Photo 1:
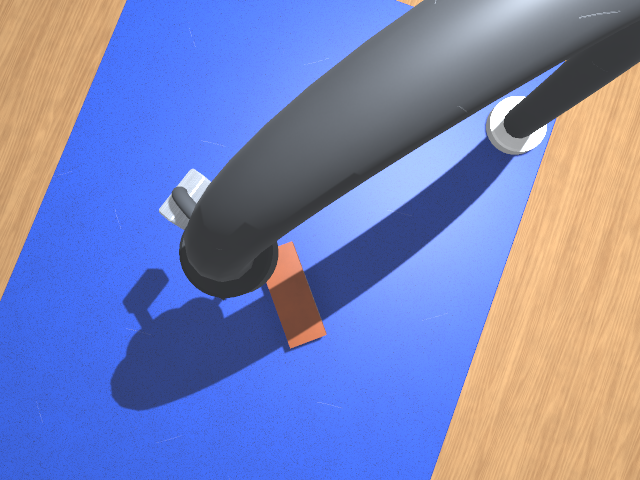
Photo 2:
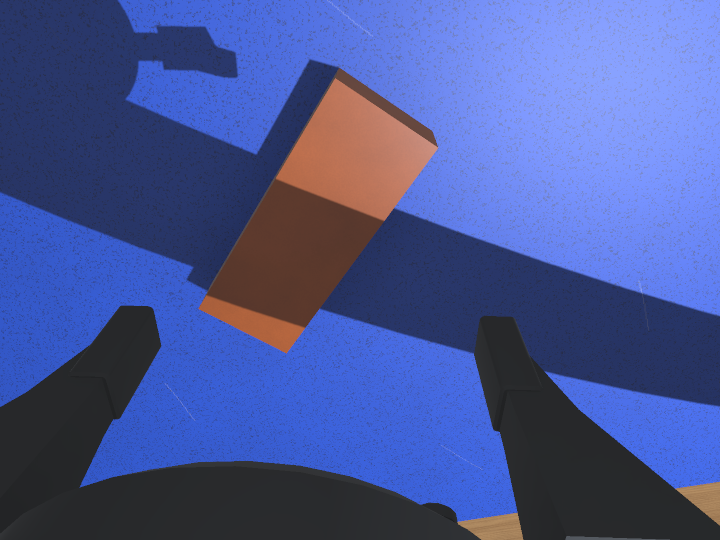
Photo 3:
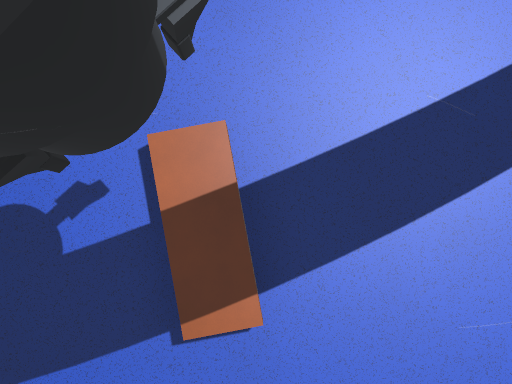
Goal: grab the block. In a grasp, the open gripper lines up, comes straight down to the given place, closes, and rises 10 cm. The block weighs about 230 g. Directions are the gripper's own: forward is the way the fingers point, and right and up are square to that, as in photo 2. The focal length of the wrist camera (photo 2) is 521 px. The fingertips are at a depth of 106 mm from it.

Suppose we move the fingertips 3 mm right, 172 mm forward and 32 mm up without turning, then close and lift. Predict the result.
The fingers miss it, and close on air.

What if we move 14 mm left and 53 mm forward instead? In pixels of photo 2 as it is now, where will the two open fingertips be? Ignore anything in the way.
(177, 218) and (399, 224)

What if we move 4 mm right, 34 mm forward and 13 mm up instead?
(214, 204) and (475, 211)
